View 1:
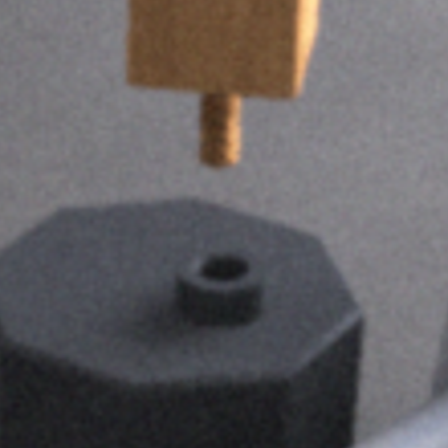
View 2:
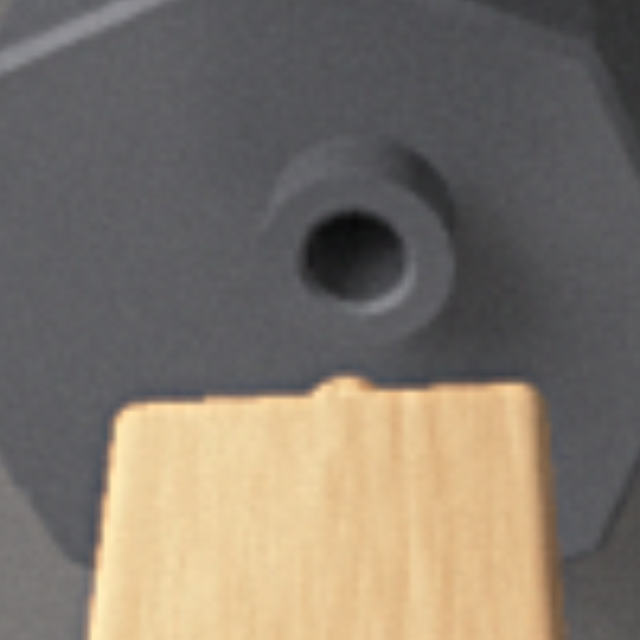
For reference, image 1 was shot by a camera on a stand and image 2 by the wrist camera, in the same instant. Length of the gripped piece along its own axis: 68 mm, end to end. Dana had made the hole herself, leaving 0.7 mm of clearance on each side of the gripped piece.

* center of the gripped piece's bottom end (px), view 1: [217, 159]
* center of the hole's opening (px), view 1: [221, 268]
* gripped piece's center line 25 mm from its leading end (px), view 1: [223, 11]
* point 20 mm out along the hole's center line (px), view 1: [228, 152]
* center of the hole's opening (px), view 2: [357, 262]
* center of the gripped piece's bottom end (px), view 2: [348, 414]
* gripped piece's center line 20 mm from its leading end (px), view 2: [346, 587]
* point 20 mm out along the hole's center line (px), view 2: [336, 402]
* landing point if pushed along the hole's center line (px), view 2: [366, 280]
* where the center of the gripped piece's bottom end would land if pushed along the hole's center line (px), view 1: [211, 268]
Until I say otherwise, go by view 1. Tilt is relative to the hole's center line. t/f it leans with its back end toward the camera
true
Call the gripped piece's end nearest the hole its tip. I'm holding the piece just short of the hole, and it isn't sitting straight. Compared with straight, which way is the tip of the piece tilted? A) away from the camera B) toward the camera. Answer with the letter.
A
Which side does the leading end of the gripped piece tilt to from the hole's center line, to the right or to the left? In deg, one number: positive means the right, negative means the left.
1
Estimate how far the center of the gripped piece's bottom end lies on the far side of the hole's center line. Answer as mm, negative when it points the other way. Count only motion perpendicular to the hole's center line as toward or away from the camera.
-0.4
